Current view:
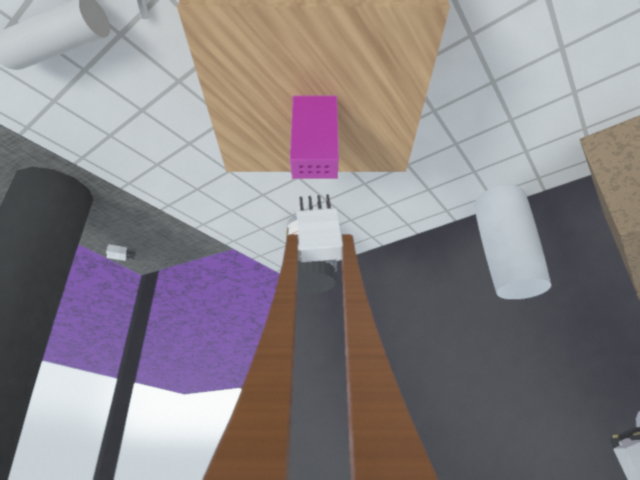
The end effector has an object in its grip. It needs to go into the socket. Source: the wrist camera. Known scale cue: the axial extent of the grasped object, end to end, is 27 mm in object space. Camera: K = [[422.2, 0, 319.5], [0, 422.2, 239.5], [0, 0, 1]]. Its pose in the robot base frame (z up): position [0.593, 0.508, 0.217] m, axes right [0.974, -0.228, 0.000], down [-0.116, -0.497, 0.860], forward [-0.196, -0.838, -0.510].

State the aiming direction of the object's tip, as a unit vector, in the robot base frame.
[-0.13, -0.10, -0.99]

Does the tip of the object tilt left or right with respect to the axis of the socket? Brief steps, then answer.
Tip at (314, 199)
20 mm back along its center line: (319, 239)
If it were straight, that would be at (313, 243)
The difference has a component of 5.3 px right
At about 2.71 px/mm, that's 5.3 / 2.71 = 2.0 mm
Its tail end leans asin(2.0 / 20) = 6° that way, so its tip points left
=> left

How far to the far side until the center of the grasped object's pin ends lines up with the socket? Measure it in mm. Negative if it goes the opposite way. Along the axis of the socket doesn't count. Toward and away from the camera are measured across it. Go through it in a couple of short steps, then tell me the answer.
Tip at (314, 199), socket at (314, 169)
Gap along the axis ≈ 15.1 mm
Pushed straight in, it lands at (314, 169)
Its miss has a component of 0.0 px to the near side
Scale that way ≈ 1.58 px/mm
Offset = 0.0 / 1.58 = 0.0 mm
=> 0.0

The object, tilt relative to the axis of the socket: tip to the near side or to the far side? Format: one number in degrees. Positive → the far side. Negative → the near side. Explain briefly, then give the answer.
If it were straight, the object would be seen about 54° from end-on
It's seen about 47° from end-on
Its tail end leans 54 - 47 = 7° to the near side, so its tip points to the far side
=> 7

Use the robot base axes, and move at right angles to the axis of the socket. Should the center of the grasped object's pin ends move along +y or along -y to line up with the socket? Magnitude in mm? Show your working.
Move right ≈ 0.0 mm, along [0.97, -0.24, 0.00]
Move to the far side ≈ 0.0 mm, along [-0.24, -0.97, 0.00]
y: 0.0 × -0.24 + 0.0 × -0.97 = 0.0 mm
=> 0.0 mm

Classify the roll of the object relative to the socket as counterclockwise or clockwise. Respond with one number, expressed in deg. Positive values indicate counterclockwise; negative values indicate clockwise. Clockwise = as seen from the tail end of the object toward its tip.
0

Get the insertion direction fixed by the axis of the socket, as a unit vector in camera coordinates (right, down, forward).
[0.00, -0.86, 0.51]

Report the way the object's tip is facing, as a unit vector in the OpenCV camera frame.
[-0.10, -0.78, 0.61]

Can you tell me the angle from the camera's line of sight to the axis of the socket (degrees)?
50

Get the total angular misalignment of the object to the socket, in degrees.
9
